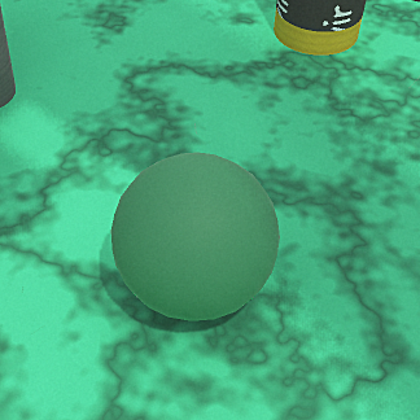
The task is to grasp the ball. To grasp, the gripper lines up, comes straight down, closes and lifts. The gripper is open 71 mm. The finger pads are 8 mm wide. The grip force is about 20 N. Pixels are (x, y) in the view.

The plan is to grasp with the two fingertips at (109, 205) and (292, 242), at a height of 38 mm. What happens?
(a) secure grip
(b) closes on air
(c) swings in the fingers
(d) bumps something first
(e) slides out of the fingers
a
